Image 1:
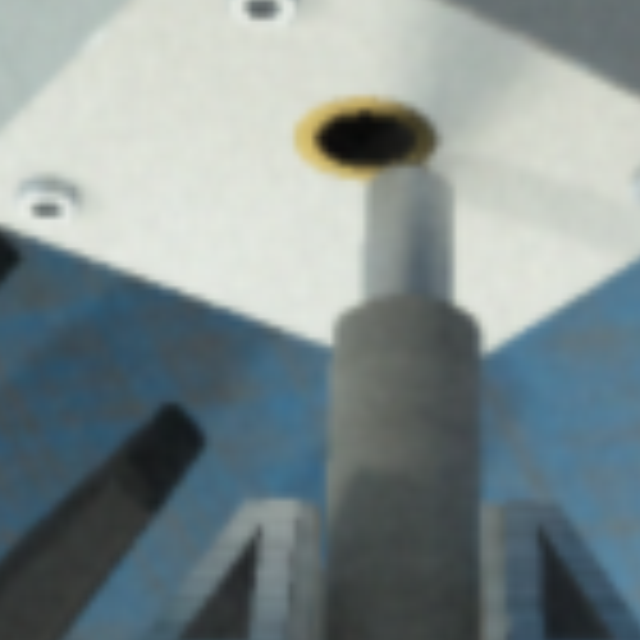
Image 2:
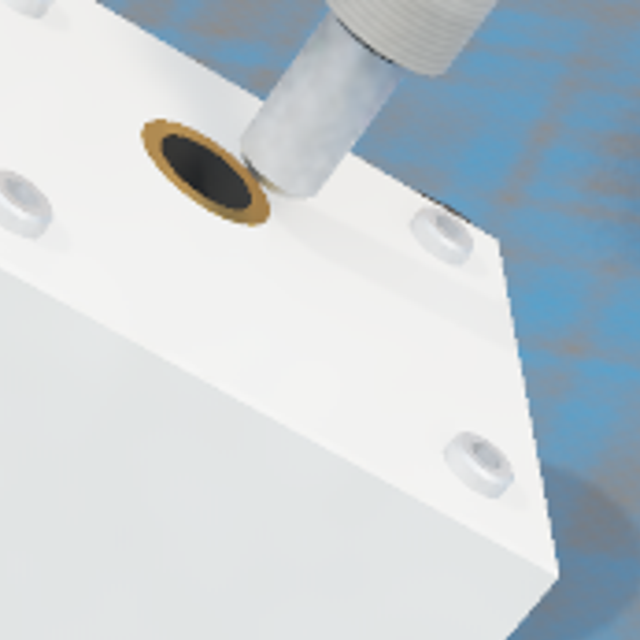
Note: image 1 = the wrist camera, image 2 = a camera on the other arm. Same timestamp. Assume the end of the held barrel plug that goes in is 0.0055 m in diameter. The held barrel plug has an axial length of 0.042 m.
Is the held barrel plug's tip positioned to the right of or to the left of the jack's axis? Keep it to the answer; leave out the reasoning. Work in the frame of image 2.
Right
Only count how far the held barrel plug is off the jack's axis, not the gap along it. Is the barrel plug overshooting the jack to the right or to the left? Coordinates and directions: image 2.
right
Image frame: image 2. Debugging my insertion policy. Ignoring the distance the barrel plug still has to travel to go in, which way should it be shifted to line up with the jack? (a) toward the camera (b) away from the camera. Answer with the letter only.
a
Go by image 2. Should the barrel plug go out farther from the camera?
No
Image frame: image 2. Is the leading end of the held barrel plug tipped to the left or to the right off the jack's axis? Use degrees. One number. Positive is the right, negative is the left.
0.0
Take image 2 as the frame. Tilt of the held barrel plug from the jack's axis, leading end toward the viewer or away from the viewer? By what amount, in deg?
0.0°
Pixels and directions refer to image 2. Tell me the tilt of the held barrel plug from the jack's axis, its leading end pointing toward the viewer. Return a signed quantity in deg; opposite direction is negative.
0.0
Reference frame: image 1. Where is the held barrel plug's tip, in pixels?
(409,181)
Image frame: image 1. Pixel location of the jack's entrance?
(365,139)
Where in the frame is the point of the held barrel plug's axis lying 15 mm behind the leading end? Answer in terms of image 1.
(406,393)
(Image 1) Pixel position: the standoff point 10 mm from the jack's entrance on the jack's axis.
(361,277)
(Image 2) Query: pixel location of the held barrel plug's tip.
(271,176)
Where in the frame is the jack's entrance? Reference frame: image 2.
(205,172)
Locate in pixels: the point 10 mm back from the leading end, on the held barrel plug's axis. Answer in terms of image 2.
(372,35)
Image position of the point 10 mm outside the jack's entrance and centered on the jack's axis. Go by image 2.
(305,32)
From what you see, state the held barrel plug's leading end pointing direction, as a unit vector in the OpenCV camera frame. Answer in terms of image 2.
[-0.53, 0.62, 0.58]
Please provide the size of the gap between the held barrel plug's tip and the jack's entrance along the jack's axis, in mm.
2 mm
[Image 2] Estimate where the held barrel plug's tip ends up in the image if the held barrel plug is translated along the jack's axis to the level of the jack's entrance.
(254,199)
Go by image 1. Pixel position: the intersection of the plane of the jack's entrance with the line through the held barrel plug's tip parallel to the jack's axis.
(409,157)
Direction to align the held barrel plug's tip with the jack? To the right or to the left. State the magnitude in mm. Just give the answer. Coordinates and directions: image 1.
Left, 3 mm
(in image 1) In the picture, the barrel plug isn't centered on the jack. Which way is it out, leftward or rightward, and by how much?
Rightward, 3 mm
